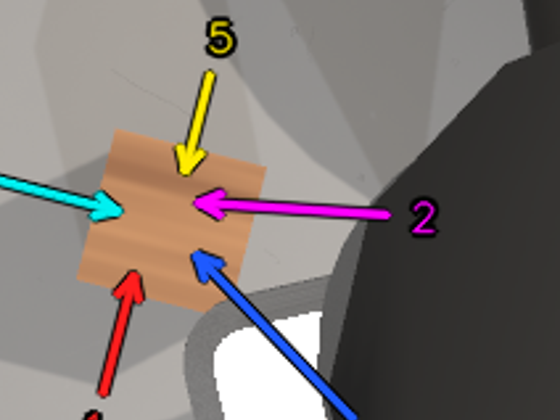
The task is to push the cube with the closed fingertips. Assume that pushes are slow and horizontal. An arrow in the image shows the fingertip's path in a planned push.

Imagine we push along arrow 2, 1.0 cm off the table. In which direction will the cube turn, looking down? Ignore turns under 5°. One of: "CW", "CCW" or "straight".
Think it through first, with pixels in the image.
The push goes from (386, 214) to (199, 202).
In the image, it goes mostly left.
The center of mass is at (174, 226).
The push's line passes above the center of mass.
Pushing left, above the center of mass, turns it counterclockwise.
Answer: CCW
